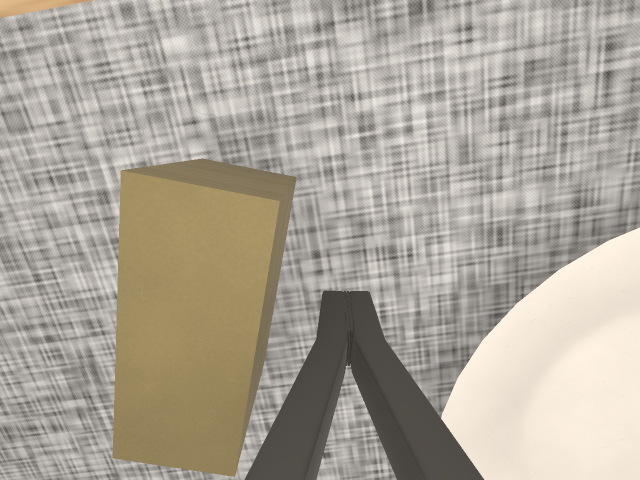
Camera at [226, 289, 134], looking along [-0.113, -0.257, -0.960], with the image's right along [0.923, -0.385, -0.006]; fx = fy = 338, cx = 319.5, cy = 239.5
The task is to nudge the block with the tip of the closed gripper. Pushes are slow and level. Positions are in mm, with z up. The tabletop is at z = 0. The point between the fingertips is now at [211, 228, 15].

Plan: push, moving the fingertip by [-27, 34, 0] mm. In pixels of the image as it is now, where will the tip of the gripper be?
[244, 257]

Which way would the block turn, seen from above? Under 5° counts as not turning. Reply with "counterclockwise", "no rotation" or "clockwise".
counterclockwise

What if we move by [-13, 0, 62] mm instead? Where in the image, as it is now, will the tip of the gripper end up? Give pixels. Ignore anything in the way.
[306, 464]
